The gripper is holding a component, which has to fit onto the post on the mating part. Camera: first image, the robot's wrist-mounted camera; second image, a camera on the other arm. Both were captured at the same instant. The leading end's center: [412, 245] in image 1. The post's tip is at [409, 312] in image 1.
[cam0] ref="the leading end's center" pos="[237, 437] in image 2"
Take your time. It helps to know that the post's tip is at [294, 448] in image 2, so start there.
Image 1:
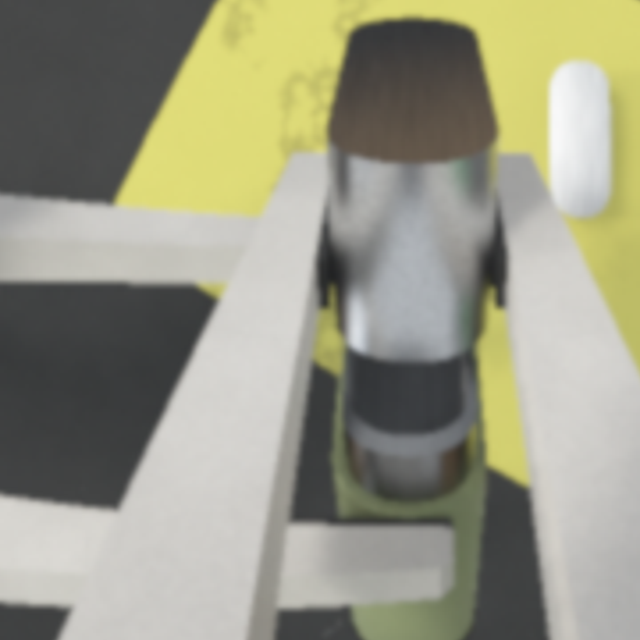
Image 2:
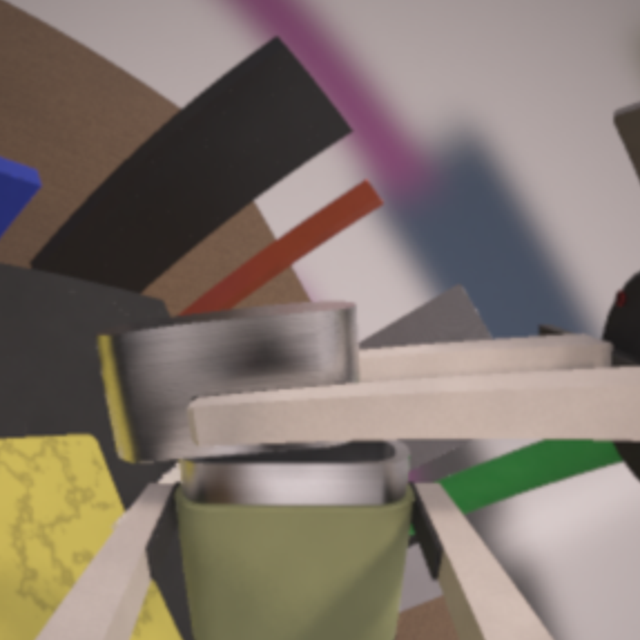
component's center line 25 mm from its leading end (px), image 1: [412, 103]
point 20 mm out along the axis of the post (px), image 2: [294, 367]
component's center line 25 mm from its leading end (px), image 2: [225, 335]
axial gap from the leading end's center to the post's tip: 2.6 mm
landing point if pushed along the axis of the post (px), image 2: [238, 448]
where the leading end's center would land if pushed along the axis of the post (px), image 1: [412, 257]

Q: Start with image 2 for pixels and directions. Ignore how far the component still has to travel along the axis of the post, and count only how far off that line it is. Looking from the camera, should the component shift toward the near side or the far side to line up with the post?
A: Near side

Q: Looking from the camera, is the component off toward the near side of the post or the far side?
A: Far side

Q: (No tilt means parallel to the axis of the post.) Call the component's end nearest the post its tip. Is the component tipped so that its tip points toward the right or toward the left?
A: Its tip points toward the right.

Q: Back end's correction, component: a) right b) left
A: a

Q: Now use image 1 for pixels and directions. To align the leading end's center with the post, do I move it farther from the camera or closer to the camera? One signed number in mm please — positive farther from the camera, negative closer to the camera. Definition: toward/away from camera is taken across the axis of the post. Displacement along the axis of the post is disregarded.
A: -13.7

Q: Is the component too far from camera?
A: Yes
